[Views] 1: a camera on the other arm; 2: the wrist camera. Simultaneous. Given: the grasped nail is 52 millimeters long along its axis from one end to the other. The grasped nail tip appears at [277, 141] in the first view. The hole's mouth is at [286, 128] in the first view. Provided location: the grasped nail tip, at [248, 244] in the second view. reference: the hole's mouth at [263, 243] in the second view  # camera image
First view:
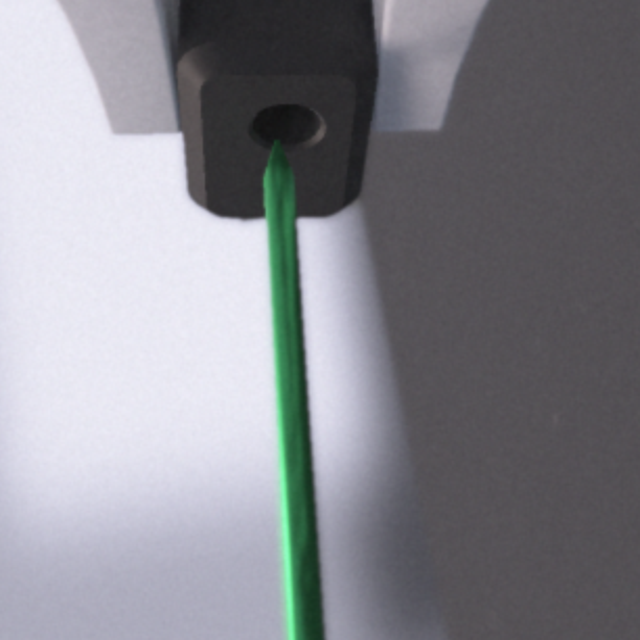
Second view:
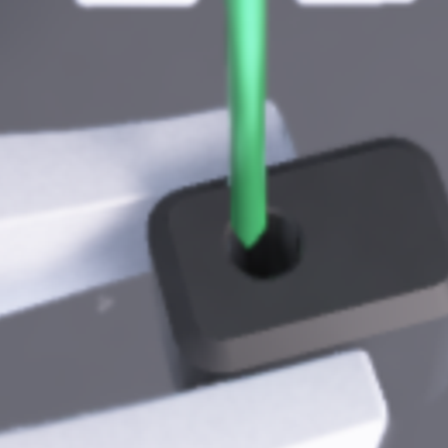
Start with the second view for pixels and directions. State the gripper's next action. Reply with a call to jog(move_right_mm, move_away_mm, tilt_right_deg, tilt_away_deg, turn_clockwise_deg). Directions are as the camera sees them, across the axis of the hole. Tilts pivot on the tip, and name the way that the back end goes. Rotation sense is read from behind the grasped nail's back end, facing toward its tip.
jog(1.1, 1.1, 0, -2, 0)
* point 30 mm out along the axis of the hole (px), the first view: [296, 504]
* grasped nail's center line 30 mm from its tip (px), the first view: [300, 533]
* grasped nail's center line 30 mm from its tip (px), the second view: [245, 10]
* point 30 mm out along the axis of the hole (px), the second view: [263, 28]
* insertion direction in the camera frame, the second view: [0.01, 0.44, 0.90]
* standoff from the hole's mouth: 2.3 mm
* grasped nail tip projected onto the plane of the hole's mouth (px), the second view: [248, 257]
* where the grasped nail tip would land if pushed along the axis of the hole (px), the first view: [276, 117]
